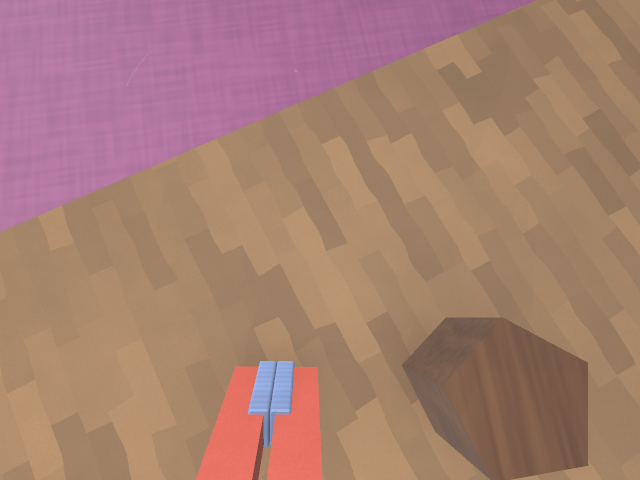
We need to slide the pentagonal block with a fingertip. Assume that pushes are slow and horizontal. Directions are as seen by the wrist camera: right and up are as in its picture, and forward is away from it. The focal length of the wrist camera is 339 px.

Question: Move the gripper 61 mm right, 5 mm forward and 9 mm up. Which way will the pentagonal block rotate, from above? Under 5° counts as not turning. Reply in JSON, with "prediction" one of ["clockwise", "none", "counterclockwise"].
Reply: {"prediction": "clockwise"}

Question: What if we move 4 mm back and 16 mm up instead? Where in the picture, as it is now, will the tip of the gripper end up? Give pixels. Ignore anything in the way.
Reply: [276, 337]
